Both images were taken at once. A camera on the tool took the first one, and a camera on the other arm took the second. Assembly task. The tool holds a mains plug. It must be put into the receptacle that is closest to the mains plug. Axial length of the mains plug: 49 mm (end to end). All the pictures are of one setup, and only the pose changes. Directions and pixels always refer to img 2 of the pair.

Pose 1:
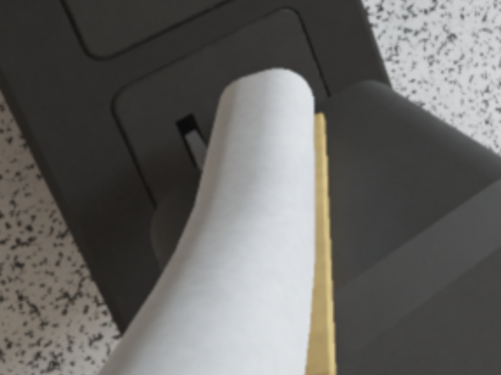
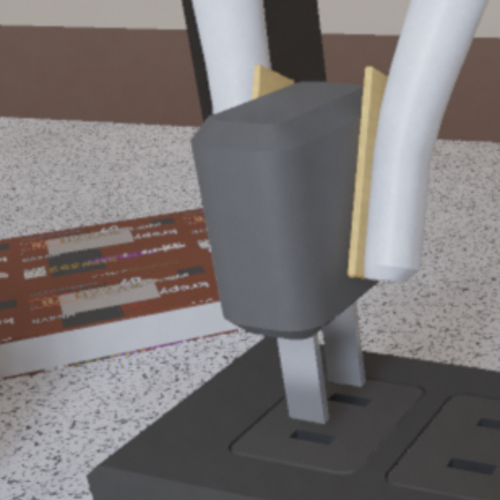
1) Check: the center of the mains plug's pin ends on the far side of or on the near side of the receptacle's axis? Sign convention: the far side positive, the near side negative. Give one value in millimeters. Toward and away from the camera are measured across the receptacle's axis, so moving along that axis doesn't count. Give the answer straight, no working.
0.4
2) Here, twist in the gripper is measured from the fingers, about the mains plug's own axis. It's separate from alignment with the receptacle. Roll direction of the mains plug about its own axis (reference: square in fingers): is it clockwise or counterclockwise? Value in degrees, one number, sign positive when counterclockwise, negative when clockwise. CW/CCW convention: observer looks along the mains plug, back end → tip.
0
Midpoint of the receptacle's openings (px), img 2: (331, 417)
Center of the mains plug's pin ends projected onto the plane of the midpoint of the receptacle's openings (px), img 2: (331, 416)

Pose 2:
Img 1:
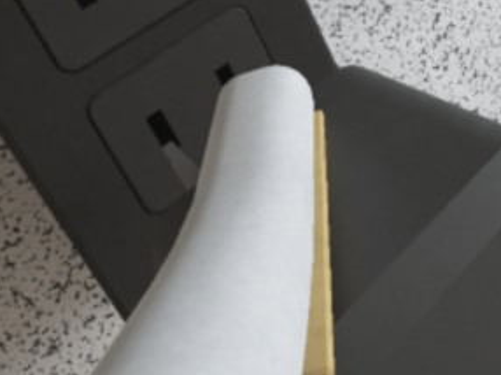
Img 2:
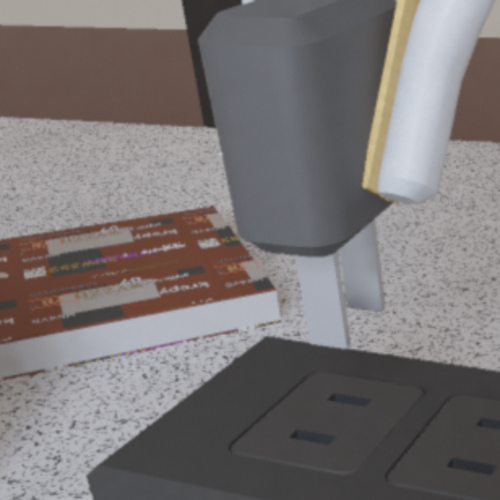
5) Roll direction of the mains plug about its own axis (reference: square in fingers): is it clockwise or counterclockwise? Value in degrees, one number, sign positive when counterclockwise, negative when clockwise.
7
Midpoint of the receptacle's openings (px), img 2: (331, 417)
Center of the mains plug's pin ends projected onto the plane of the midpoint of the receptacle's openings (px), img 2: (359, 416)

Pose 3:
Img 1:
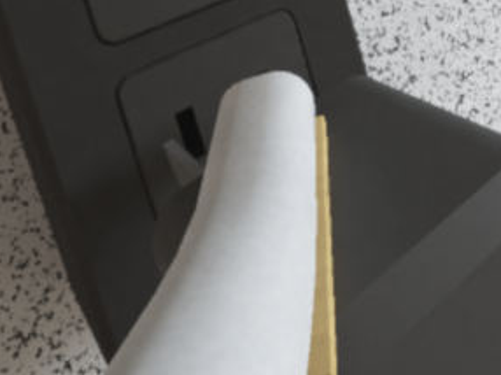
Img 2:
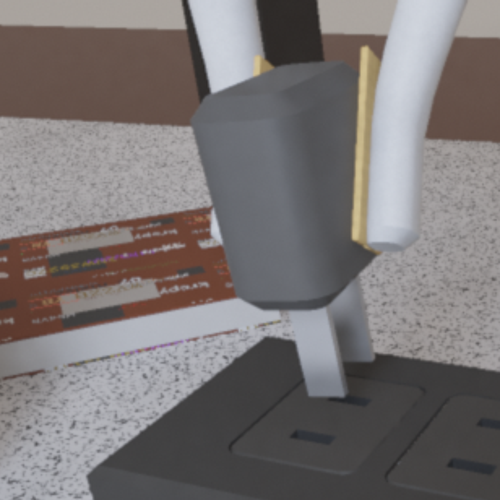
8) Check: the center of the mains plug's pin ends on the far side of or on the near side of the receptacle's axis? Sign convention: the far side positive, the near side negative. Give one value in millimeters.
3.5
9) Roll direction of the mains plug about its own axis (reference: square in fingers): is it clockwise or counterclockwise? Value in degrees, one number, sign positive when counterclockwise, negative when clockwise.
0
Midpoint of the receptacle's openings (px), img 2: (331, 417)
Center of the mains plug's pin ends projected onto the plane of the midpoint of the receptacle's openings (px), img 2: (347, 405)

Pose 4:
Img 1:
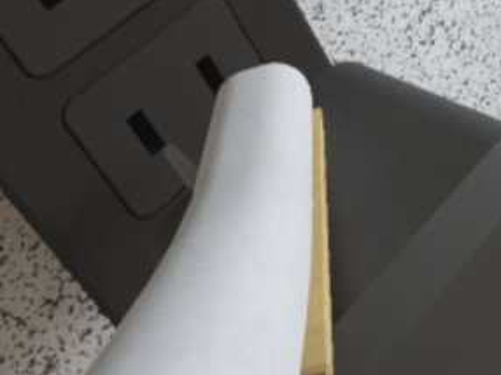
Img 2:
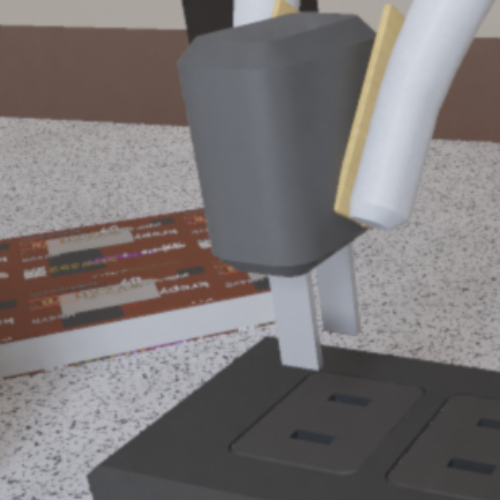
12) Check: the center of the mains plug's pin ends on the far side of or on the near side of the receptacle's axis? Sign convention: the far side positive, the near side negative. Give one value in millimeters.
-0.2
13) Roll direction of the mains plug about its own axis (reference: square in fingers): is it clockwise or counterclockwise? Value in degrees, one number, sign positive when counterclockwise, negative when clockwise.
10
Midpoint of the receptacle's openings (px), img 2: (331, 417)
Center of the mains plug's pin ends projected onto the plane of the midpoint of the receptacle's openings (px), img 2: (332, 418)

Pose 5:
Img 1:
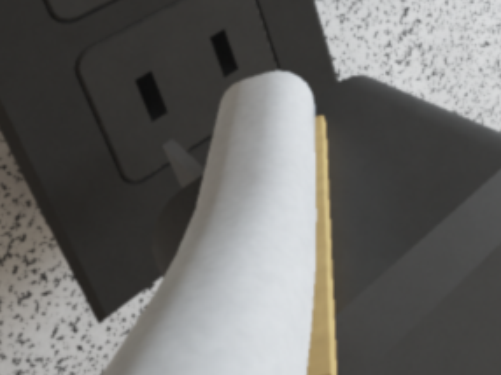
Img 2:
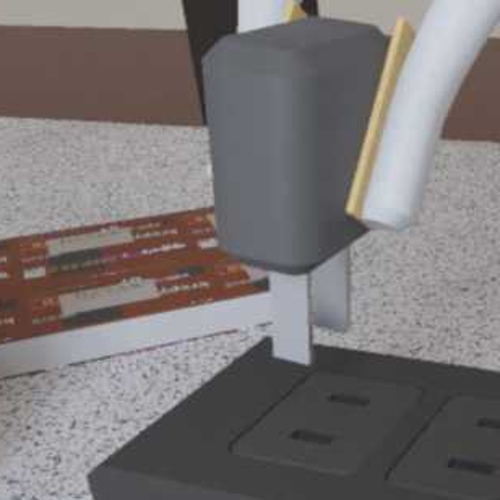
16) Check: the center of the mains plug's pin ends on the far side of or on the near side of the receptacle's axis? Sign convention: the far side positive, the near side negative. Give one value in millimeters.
4.2
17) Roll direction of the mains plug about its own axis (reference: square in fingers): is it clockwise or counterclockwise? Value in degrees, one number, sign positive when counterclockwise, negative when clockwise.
0
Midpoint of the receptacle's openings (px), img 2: (331, 417)
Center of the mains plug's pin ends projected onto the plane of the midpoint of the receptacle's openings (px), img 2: (322, 406)
